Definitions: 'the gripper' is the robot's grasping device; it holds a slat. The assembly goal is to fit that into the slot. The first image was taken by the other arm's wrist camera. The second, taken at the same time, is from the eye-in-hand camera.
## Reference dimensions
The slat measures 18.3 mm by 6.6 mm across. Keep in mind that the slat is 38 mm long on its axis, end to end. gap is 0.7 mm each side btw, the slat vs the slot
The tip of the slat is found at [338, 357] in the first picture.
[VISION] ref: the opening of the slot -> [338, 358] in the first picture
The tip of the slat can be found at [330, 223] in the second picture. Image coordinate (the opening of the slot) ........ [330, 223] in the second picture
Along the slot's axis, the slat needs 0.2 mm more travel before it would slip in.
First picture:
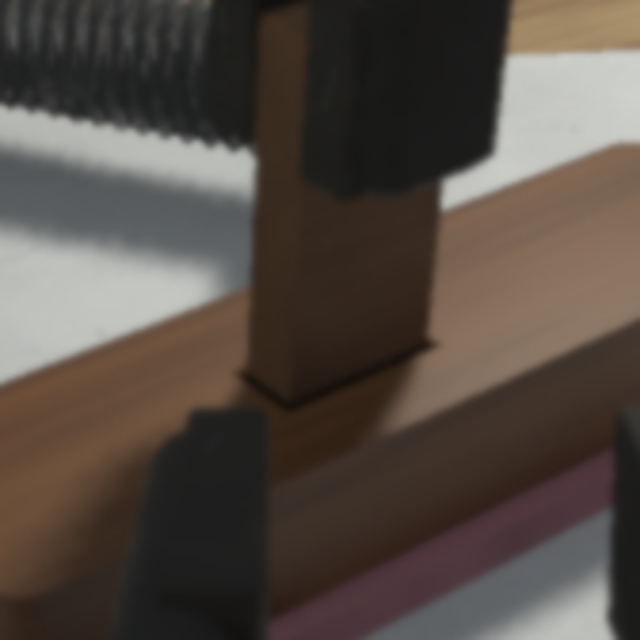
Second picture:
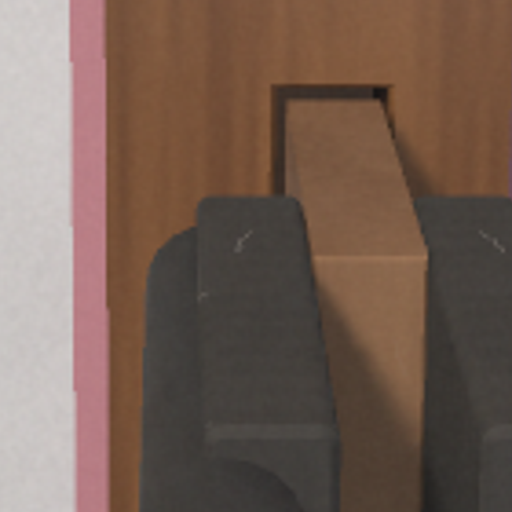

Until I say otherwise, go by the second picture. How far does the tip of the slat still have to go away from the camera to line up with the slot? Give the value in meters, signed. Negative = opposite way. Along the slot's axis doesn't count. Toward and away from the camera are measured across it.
0.0000
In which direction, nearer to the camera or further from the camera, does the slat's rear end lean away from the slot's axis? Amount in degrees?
0.0 deg
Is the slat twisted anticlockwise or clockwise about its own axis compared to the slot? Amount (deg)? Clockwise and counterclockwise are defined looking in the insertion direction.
0.0 deg
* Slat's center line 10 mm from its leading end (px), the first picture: [344, 271]
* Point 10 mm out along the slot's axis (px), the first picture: [344, 273]
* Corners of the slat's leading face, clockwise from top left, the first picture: [246, 372], [383, 314], [427, 343], [289, 403]
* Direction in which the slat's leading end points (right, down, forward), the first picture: [-0.05, 0.81, 0.58]
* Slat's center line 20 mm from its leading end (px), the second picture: [348, 311]
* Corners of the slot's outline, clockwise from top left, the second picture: [276, 89], [390, 89], [383, 352], [273, 352]
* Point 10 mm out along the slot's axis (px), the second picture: [339, 264]
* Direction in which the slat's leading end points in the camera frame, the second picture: [0.00, -0.28, 0.96]
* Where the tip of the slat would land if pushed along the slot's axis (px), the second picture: [330, 223]
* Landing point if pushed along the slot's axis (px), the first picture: [338, 358]
